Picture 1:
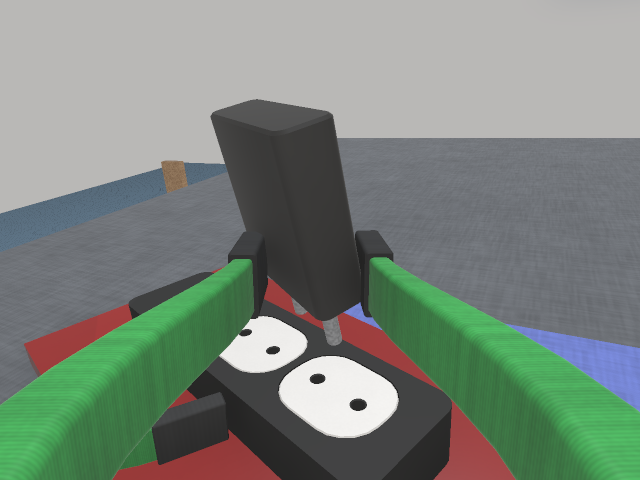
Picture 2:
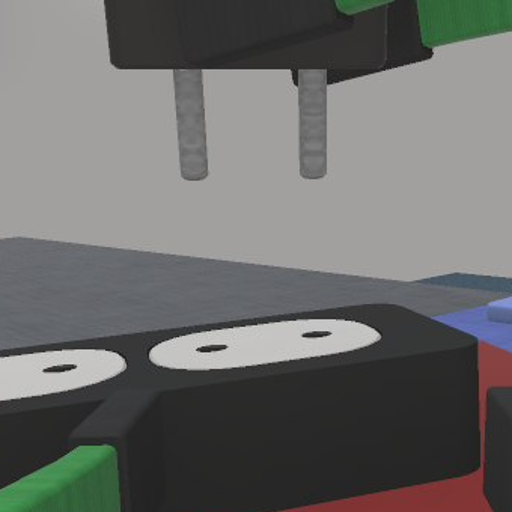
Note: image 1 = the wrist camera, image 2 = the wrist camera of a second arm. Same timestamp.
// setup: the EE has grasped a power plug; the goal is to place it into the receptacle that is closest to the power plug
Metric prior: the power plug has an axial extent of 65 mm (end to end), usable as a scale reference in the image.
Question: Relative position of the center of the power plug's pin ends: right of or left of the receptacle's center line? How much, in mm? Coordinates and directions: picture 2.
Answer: 1 mm right

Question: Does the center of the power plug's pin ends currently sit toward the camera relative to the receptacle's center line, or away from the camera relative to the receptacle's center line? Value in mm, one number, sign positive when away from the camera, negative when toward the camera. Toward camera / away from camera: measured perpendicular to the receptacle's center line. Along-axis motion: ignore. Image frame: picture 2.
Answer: -6

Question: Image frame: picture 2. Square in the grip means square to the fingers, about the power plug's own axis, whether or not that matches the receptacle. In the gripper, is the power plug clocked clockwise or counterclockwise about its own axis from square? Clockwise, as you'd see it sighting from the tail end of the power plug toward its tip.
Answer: counterclockwise

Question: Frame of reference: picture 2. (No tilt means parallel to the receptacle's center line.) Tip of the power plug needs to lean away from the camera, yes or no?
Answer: No

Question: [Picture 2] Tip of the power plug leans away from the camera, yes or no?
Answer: Yes

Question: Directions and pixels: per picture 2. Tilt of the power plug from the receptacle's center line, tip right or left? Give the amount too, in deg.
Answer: 3° left

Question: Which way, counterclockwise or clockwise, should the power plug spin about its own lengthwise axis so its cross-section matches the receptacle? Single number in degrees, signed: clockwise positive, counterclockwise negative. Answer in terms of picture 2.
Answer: -12

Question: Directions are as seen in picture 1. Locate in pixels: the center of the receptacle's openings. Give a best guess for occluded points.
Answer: [336, 391]

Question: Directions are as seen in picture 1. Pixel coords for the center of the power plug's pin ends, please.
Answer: [317, 325]

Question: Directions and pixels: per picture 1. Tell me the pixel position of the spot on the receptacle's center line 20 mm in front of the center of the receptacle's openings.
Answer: [333, 340]

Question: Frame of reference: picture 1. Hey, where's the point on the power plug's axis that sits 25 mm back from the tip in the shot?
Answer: [300, 256]

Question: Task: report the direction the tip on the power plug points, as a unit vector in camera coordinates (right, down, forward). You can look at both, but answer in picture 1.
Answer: [0.19, 0.85, 0.48]

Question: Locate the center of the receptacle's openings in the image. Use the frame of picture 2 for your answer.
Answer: [265, 341]

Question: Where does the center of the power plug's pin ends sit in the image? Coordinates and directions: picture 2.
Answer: [254, 177]

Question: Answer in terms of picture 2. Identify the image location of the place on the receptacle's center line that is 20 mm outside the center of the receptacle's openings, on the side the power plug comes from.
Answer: [253, 226]

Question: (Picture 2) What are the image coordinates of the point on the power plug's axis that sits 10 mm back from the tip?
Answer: [251, 112]

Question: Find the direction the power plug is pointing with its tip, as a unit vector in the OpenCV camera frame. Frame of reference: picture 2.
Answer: [-0.01, 0.89, 0.45]

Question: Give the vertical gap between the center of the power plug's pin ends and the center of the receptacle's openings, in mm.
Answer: 28

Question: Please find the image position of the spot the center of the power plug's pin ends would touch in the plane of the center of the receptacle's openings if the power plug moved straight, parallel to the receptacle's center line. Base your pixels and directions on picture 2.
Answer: [270, 348]

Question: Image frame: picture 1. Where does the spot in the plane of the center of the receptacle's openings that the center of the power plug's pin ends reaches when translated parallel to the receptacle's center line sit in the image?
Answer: [323, 399]

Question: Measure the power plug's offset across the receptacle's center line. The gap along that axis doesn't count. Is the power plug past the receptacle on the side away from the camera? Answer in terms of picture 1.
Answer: No

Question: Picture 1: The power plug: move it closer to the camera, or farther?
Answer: Farther
